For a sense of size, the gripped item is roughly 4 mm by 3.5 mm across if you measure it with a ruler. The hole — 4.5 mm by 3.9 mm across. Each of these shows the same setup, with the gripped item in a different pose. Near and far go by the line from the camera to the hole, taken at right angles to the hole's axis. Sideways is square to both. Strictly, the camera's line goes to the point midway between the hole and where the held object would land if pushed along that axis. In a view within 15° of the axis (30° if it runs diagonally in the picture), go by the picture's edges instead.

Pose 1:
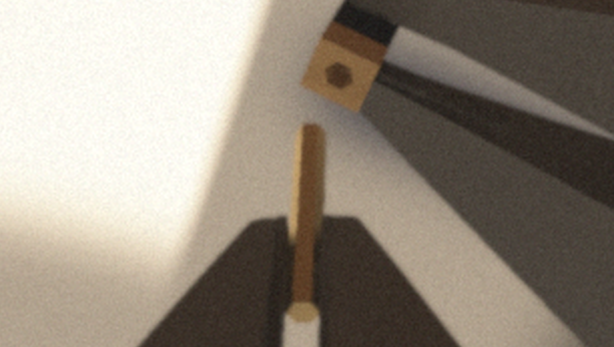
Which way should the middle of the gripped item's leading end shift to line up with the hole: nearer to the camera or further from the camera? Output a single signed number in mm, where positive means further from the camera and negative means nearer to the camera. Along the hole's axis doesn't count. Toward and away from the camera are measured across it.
-1
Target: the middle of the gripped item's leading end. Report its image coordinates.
(311, 132)
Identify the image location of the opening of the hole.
(339, 75)

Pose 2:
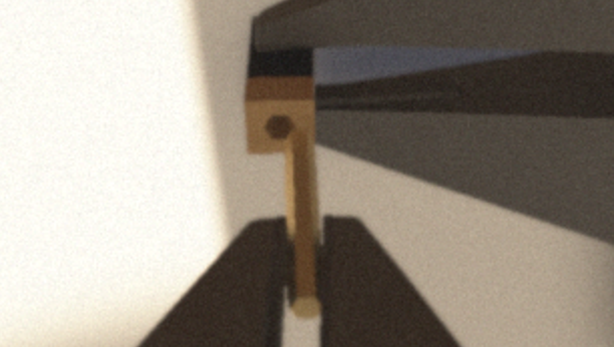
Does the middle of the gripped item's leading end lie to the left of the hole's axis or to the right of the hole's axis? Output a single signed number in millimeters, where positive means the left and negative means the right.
-3
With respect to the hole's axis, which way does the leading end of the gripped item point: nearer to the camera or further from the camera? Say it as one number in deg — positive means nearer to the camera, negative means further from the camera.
-2
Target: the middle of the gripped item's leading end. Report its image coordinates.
(299, 140)
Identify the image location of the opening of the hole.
(280, 127)

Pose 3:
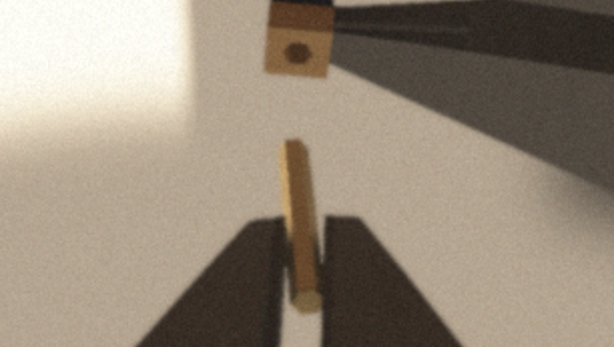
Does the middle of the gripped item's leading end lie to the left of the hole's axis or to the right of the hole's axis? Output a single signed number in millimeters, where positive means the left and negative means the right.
0
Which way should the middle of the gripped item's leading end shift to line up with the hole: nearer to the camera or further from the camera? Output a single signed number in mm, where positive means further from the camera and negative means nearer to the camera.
-2
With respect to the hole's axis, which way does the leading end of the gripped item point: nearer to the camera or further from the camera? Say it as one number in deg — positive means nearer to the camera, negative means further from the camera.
-16
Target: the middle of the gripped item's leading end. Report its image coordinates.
(293, 149)
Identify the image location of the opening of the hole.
(297, 53)

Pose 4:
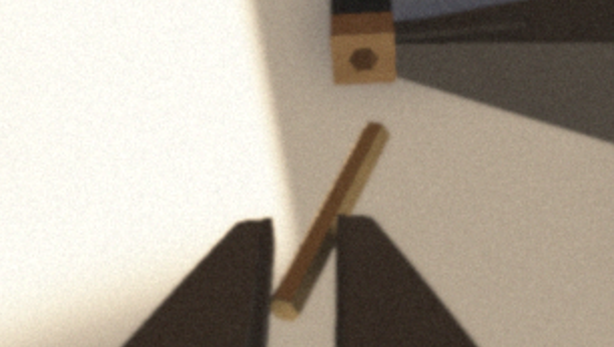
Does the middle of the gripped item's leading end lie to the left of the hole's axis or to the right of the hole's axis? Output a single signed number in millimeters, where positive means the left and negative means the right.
-2
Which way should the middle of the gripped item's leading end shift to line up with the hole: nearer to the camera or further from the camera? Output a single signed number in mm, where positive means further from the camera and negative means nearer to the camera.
1
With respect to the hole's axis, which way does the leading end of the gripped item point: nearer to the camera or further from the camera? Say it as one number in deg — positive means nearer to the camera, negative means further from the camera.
1
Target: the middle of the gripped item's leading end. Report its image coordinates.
(376, 131)
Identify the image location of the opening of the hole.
(363, 59)

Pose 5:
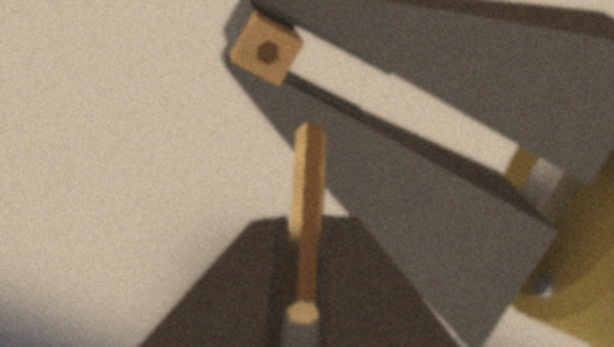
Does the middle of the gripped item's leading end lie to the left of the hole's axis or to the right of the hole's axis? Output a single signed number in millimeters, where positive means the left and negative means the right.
-1
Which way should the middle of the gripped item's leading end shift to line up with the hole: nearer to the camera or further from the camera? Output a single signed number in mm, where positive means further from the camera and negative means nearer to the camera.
1
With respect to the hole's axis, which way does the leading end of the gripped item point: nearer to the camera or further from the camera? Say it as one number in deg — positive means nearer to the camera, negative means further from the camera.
12
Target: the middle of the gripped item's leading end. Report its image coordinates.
(311, 132)
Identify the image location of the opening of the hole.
(268, 52)

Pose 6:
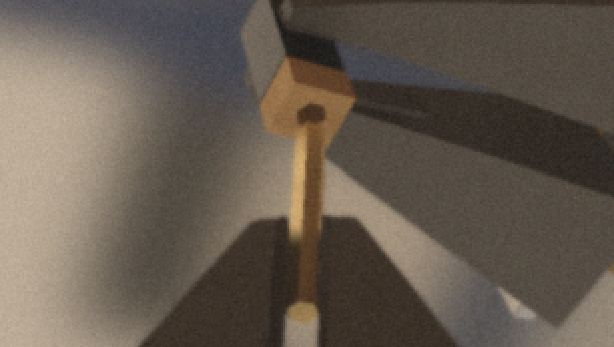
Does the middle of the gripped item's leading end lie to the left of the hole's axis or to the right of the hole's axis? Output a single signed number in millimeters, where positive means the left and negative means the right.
1
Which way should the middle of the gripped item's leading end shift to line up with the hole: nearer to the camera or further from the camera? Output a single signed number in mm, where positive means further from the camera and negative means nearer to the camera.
-1
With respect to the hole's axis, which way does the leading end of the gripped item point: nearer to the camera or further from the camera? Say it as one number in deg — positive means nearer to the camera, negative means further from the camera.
-7
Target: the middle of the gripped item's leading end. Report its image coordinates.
(311, 132)
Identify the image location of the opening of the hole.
(311, 115)

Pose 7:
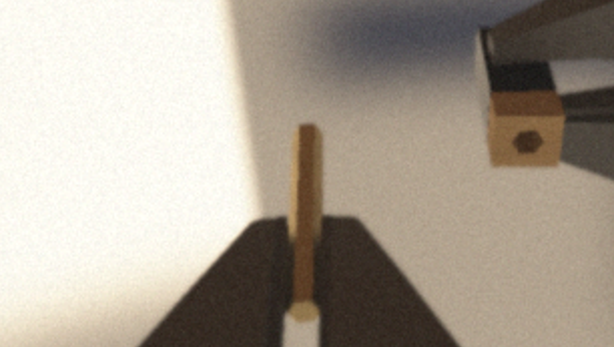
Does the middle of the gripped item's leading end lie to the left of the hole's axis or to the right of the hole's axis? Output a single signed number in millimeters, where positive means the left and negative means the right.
29
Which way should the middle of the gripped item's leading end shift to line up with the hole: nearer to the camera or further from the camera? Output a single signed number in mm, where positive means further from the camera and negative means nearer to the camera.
7
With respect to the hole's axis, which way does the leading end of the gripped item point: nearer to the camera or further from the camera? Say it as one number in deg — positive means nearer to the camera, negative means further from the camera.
0
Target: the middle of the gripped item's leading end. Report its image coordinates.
(307, 133)
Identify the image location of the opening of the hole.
(527, 142)
